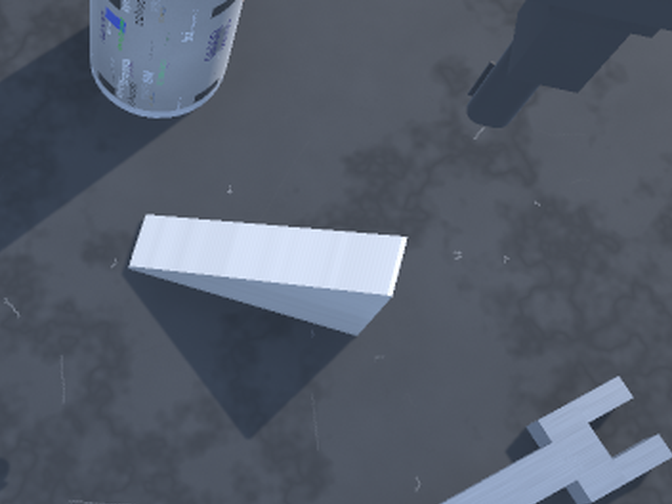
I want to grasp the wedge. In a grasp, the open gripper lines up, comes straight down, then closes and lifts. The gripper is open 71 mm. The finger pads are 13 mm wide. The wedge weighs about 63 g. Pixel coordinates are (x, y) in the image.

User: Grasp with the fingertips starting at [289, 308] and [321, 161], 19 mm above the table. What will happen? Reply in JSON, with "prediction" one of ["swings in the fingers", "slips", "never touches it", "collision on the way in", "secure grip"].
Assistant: {"prediction": "secure grip"}
